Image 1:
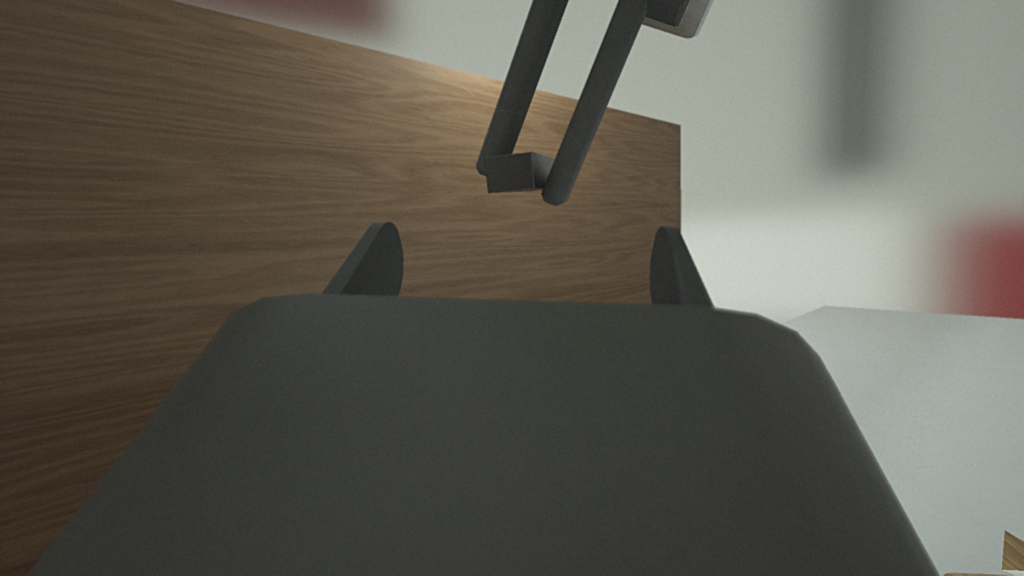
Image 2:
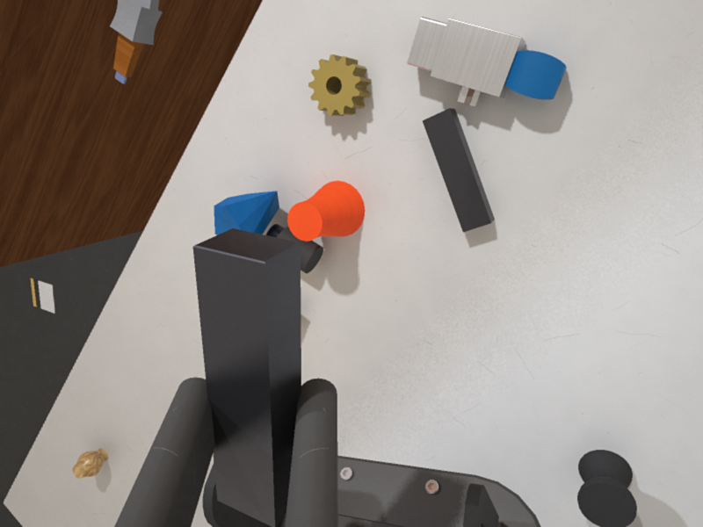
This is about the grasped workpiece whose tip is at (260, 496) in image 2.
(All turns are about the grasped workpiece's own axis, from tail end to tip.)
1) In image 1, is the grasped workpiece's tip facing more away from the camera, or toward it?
toward

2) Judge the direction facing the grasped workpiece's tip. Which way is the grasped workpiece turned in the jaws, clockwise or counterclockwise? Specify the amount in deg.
27.6° counterclockwise

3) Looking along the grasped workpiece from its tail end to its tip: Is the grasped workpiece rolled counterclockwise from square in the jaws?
no

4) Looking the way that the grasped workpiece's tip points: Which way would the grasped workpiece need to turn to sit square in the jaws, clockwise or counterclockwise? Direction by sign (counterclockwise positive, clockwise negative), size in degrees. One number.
27.6

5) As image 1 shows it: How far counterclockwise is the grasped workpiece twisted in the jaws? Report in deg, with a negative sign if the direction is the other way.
27.6
